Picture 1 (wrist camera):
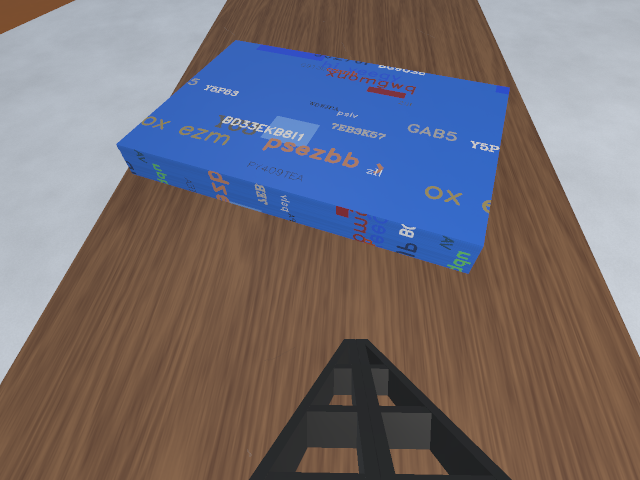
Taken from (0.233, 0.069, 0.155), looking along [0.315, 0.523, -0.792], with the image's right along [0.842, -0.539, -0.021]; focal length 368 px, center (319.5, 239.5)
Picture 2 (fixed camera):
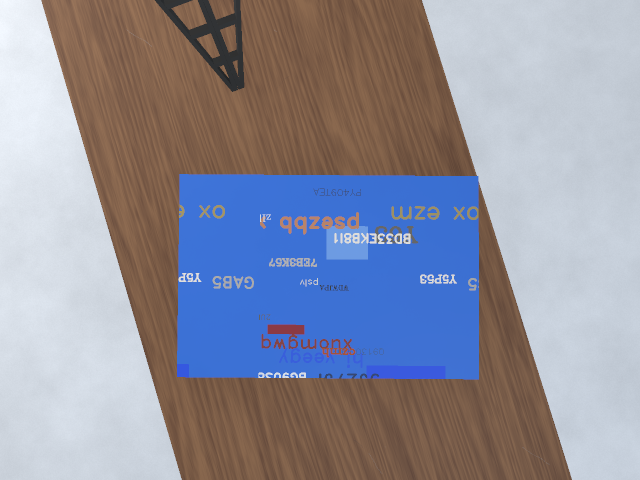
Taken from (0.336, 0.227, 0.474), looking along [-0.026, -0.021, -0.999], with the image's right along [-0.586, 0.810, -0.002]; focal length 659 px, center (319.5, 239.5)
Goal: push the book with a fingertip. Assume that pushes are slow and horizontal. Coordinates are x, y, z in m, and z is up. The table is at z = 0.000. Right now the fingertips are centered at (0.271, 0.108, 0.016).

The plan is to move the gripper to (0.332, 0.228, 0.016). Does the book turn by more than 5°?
No.

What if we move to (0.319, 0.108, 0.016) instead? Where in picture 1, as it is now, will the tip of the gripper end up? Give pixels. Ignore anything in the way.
(446, 289)

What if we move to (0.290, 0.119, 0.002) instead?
(372, 318)

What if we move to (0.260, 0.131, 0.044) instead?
(296, 282)
